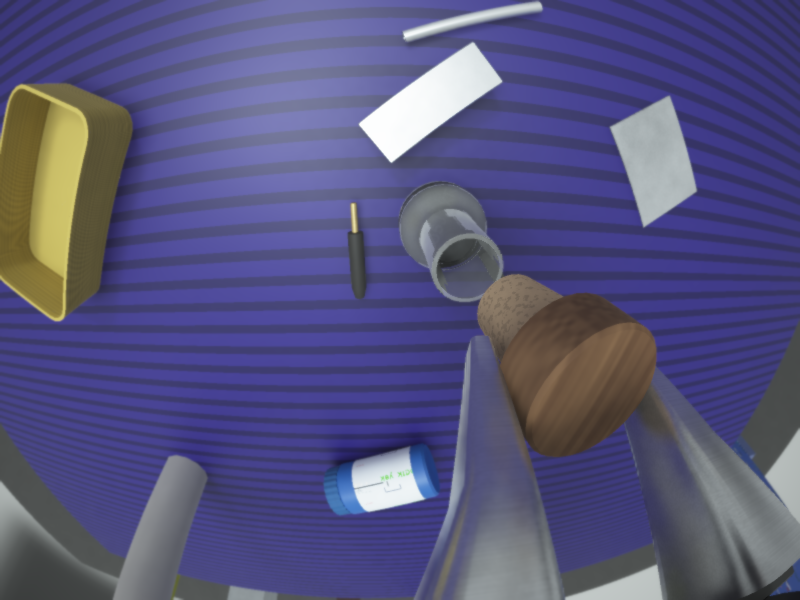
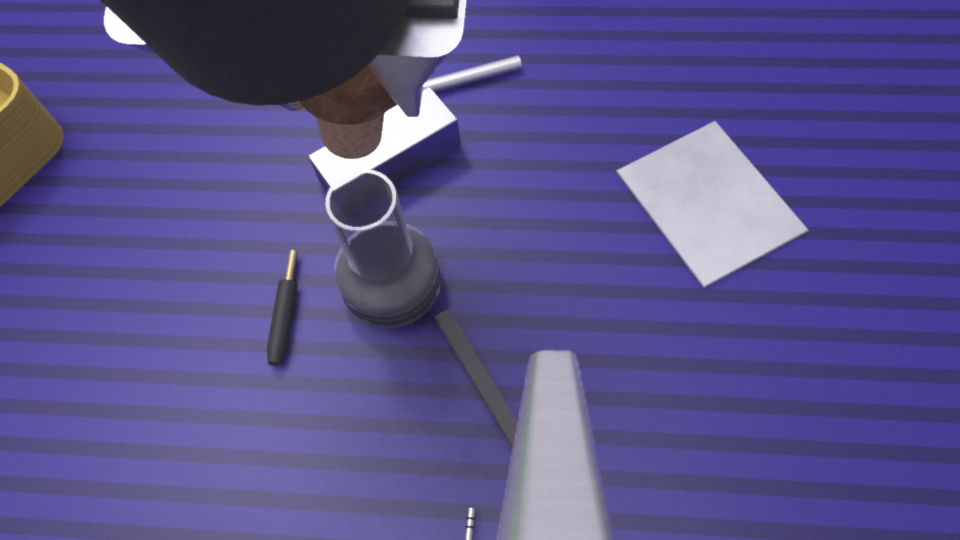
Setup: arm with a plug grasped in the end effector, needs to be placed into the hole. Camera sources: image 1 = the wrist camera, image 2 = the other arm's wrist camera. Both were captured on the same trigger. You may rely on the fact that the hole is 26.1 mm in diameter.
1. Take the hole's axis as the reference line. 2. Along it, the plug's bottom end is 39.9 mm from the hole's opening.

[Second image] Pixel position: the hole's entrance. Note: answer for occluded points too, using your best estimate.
(360, 199)
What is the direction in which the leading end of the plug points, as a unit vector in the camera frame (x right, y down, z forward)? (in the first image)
[-0.20, -0.42, 0.89]
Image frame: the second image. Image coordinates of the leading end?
(352, 134)
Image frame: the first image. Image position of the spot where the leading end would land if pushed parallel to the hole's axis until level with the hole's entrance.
(478, 261)
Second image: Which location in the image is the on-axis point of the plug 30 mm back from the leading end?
(347, 80)
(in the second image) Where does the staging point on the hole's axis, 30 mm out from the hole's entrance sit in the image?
(345, 157)
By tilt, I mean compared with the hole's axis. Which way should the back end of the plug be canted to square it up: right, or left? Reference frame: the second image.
It should be canted left.
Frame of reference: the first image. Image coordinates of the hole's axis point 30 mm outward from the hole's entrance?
(488, 303)
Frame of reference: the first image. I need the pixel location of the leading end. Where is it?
(510, 307)
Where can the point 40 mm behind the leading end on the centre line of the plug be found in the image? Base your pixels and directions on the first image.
(587, 386)
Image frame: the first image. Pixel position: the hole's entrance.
(468, 269)
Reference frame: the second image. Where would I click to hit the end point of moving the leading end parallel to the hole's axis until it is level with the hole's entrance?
(371, 192)
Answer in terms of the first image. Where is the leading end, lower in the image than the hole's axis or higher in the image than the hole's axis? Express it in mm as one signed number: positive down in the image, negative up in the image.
-3.3
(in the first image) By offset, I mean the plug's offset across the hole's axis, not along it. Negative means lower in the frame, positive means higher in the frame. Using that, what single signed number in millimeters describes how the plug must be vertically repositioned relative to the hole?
-3.3 mm
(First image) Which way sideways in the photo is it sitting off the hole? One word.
right
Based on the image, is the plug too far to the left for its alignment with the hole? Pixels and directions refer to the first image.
No
